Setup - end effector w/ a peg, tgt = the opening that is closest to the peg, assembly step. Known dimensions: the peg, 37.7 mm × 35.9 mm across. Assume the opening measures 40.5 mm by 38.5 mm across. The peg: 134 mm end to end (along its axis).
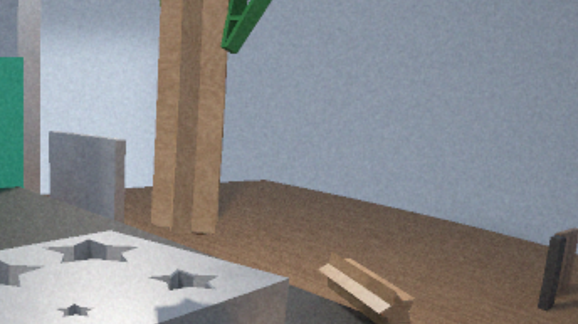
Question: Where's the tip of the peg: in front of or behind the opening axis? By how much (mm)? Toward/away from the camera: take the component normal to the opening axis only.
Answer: Can't tell exactly from this view: probably between 17.0 mm in front and 2.0 mm in front. I'd look again from closer, or from another side.
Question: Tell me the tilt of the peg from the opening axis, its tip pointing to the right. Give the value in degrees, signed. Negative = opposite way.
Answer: -1
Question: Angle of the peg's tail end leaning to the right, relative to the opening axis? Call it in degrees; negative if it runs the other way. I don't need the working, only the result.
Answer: 1
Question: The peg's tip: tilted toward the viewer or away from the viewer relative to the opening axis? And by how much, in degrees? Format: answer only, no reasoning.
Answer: away, 1°
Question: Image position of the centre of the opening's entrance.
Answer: [186, 280]
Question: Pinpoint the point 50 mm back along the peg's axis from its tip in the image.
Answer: [192, 136]
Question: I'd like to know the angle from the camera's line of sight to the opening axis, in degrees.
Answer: 73°
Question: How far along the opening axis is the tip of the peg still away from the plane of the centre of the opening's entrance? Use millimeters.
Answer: 32.3 mm
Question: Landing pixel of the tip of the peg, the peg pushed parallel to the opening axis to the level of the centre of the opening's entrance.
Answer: [183, 284]
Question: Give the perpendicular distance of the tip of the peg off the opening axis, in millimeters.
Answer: 8.6 mm
